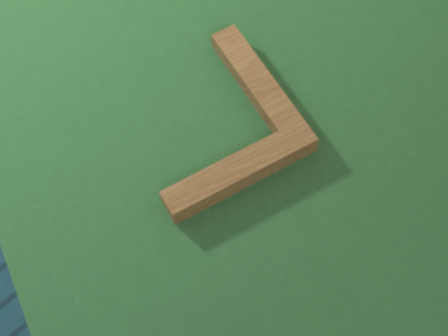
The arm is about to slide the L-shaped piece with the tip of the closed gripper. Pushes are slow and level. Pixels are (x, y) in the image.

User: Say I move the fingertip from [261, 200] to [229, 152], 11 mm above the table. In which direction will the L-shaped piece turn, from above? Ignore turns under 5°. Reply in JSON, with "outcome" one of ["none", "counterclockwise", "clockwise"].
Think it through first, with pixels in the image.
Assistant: In the image, it goes mostly up.
The center of mass is at [247, 127].
The push's line passes left of the center of mass.
Pushing up, left of the center of mass, turns it clockwise.
Answer: {"outcome": "clockwise"}
